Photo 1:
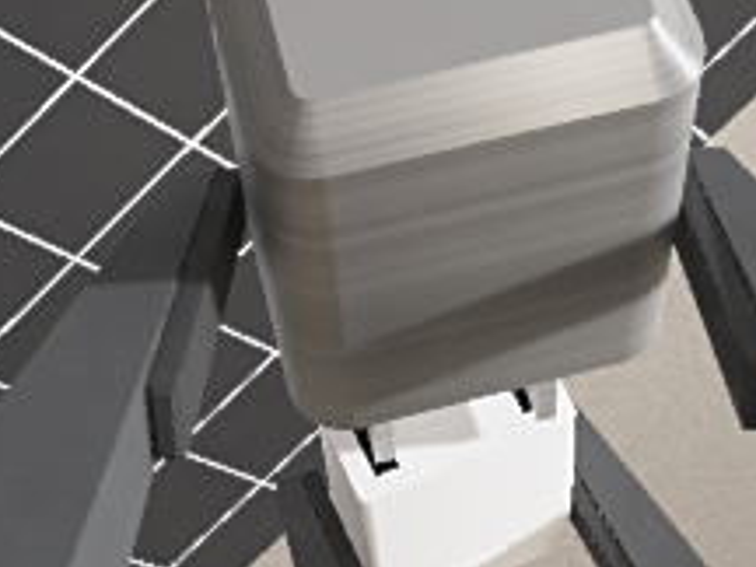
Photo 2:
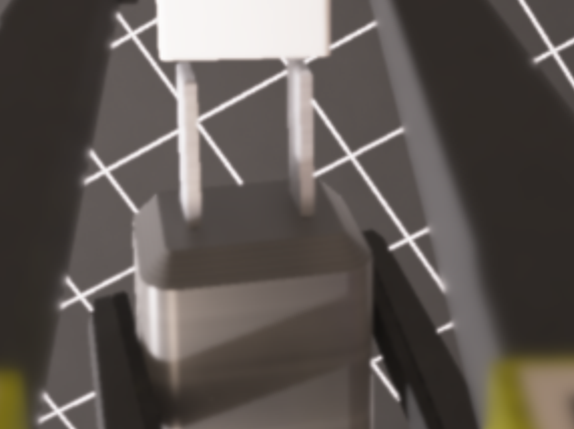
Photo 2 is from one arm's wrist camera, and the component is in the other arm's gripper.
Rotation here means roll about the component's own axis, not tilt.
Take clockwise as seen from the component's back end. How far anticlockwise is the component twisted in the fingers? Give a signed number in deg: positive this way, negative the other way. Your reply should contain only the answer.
13
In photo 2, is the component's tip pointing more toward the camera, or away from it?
Toward
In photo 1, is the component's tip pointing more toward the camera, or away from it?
Away
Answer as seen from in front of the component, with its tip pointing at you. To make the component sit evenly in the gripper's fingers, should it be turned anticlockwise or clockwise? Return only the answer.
Anticlockwise
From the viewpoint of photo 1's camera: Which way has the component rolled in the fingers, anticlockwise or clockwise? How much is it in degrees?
13° anticlockwise
